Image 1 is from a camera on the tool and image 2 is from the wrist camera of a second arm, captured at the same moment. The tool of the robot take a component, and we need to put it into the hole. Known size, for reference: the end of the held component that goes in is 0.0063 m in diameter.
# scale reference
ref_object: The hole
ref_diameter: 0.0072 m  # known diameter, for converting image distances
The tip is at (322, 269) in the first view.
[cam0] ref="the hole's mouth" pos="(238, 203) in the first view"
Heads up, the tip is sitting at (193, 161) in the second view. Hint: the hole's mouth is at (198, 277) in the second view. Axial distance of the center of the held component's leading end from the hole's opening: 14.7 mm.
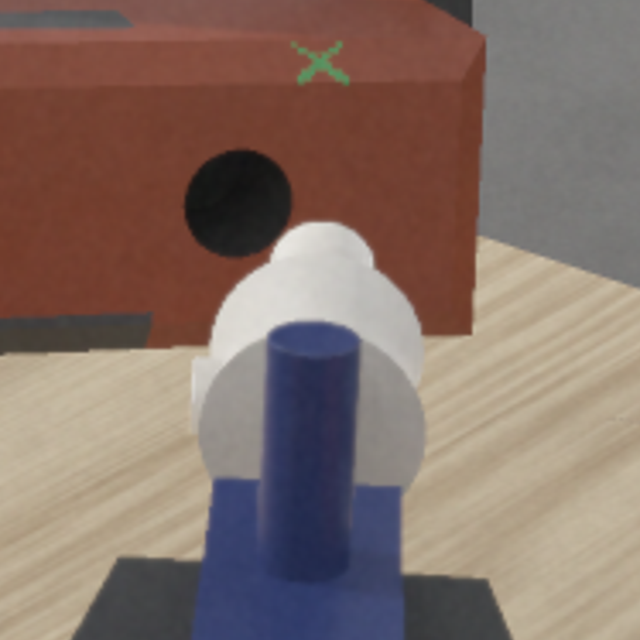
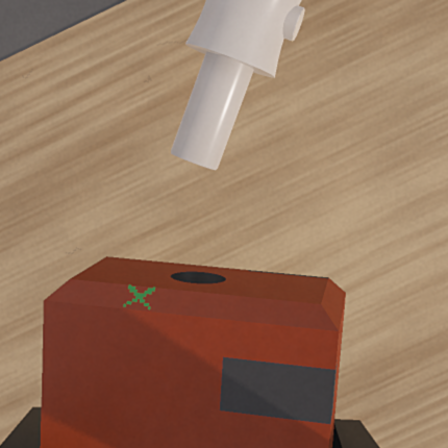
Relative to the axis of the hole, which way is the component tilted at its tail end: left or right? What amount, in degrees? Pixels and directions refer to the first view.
16° left
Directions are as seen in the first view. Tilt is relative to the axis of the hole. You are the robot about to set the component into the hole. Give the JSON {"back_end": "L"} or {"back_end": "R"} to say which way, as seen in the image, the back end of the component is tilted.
{"back_end": "L"}
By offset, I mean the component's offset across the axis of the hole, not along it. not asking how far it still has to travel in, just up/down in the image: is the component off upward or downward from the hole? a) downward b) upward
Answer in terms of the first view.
a
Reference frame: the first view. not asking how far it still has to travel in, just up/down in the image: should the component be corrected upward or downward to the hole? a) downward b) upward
b
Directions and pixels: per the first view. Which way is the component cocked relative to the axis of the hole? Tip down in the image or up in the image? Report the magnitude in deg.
5° up
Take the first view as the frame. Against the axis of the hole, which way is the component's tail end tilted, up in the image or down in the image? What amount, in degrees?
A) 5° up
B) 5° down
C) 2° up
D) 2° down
B
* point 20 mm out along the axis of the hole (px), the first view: (320, 285)
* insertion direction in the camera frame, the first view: [-0.26, -0.20, 0.94]
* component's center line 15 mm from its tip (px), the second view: (235, 47)
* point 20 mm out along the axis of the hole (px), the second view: (207, 119)
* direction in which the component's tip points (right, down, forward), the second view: [-0.34, 0.93, 0.15]
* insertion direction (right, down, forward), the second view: [-0.05, 0.98, 0.20]
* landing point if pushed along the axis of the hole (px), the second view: (187, 275)
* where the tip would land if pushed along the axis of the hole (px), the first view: (262, 211)
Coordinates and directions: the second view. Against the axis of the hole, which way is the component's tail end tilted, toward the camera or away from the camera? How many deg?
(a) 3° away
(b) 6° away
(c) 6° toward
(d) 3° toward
a
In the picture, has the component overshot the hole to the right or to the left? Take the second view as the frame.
It has overshot to the left.
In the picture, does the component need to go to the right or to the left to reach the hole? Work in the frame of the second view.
It needs to go to the right.
